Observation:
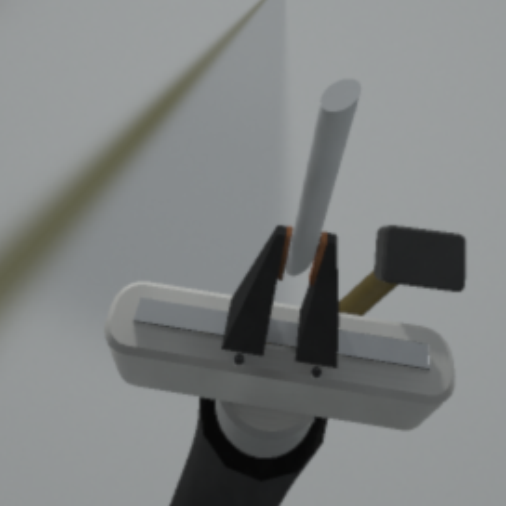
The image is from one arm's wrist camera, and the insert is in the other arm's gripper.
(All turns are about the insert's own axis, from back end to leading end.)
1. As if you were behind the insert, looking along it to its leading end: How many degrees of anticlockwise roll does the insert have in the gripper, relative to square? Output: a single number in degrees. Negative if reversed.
+32
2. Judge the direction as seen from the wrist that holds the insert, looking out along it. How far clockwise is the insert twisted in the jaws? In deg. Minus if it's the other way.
-32
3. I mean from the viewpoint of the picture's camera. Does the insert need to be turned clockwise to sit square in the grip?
no
